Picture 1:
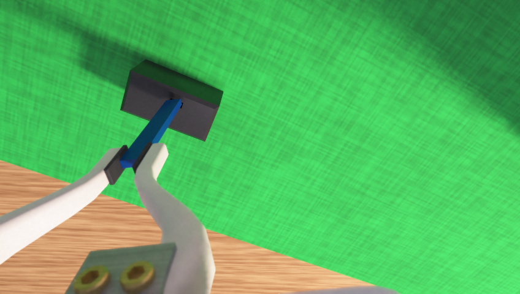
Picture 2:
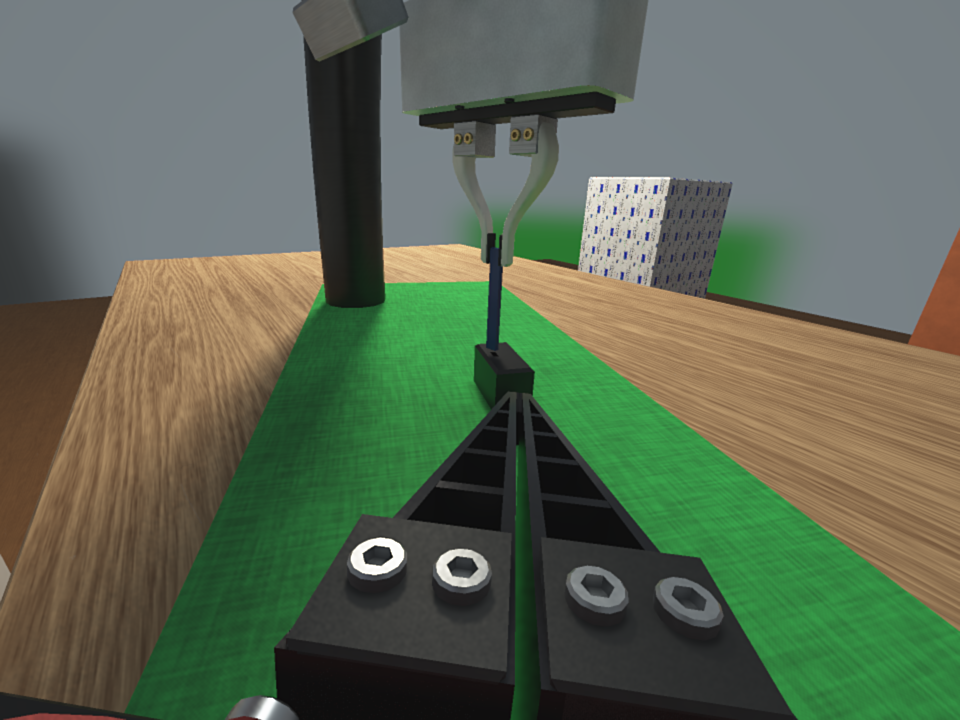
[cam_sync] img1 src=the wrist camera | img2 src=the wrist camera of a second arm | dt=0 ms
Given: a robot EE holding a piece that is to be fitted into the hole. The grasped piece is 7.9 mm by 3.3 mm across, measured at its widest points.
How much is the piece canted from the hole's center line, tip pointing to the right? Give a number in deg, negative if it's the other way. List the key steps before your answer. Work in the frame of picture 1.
Tip at (174, 102)
50 mm back along its center line: (143, 145)
If it were straight, that would be at (144, 146)
The difference has a component of 0.9 px to the left
At about 2.57 px/mm, that's 0.9 / 2.57 = 0.4 mm
Its rear end leans asin(0.4 / 50) = 0° that way
So: 0
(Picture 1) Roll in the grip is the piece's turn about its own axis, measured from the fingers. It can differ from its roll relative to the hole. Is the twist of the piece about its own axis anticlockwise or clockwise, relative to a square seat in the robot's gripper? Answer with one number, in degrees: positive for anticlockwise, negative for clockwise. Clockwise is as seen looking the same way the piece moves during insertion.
0
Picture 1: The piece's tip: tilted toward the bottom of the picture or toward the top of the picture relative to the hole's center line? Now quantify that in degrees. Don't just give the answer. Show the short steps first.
Tip at (174, 102)
50 mm back along its center line: (143, 145)
If it were straight, that would be at (144, 146)
The difference has a component of 0.3 px toward the top of the picture
At about 2.29 px/mm, that's 0.3 / 2.29 = 0.1 mm
Its rear end leans asin(0.1 / 50) = 0° that way
So: 0°
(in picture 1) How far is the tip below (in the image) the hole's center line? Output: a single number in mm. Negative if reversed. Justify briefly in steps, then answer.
Tip at (174, 102), hole at (175, 103)
Gap along the axis ≈ 3.9 mm
Pushed straight in, it lands at (175, 99)
Its miss has a component of 3.2 px toward the top of the picture
Scale that way ≈ 1.75 px/mm
Offset = 3.2 / 1.75 = 1.8 mm
So: -1.8
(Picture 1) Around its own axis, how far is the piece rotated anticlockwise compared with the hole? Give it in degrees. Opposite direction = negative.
31
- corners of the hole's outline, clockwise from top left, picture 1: (169, 97), (183, 103), (181, 108), (167, 103)
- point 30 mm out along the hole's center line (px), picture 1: (160, 125)
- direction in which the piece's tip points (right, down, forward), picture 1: [-0.02, -0.47, 0.88]
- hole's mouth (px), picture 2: (494, 354)
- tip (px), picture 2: (492, 349)
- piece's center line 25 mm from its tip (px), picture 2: (494, 311)
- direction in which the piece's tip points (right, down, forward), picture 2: [-0.04, 0.92, 0.38]
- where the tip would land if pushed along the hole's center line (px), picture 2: (491, 354)
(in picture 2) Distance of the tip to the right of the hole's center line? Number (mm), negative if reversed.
-1.7
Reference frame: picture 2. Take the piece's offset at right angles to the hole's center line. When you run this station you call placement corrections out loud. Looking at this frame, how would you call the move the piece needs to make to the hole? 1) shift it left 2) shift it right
2
